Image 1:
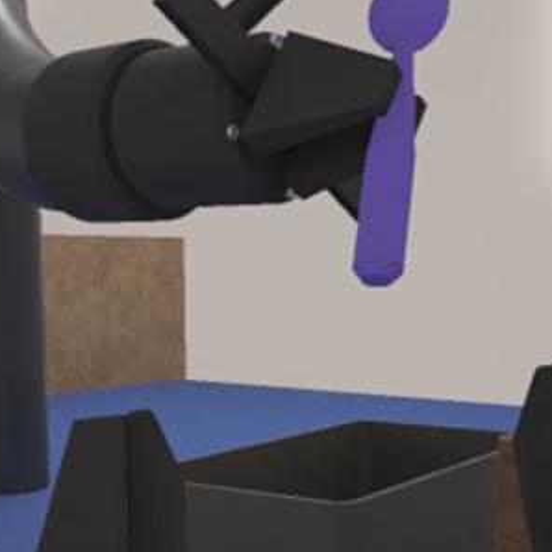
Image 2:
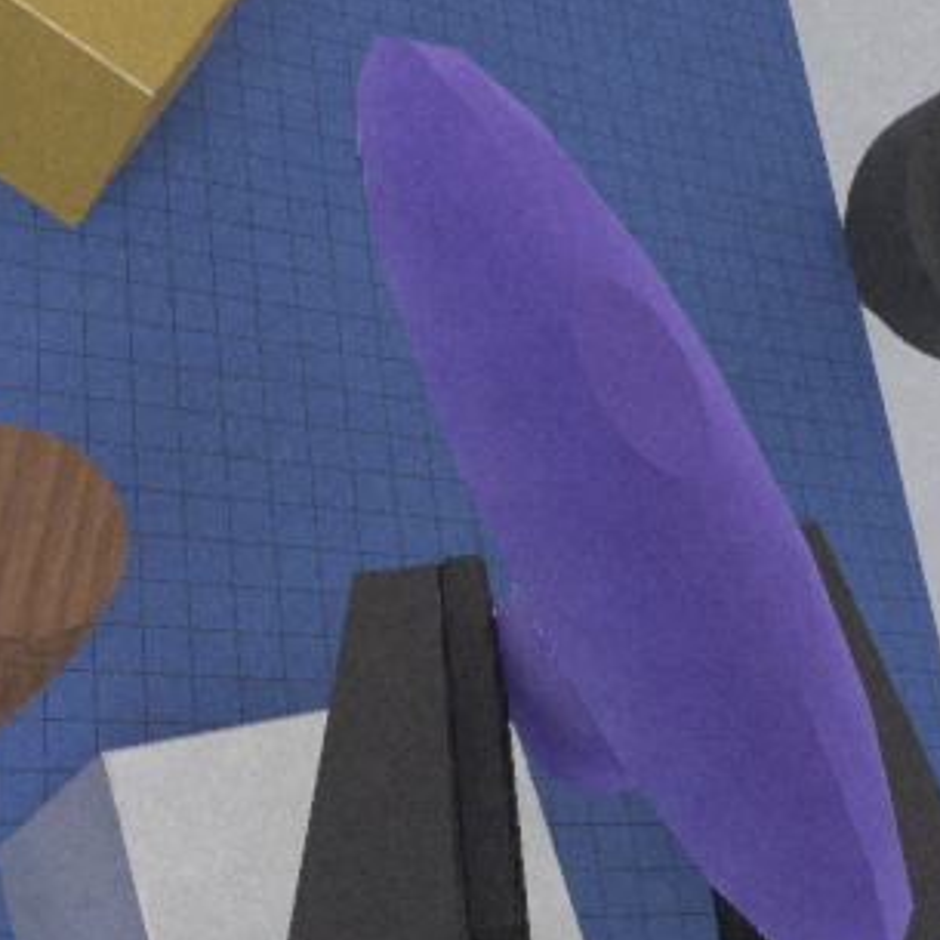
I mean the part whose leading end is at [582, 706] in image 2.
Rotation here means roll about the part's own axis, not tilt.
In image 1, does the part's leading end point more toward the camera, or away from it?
toward

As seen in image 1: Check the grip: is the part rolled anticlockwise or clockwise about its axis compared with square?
clockwise

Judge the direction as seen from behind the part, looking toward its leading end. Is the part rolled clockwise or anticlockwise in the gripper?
anticlockwise

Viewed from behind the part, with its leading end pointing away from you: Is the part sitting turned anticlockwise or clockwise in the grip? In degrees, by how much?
anticlockwise, 22.2 deg
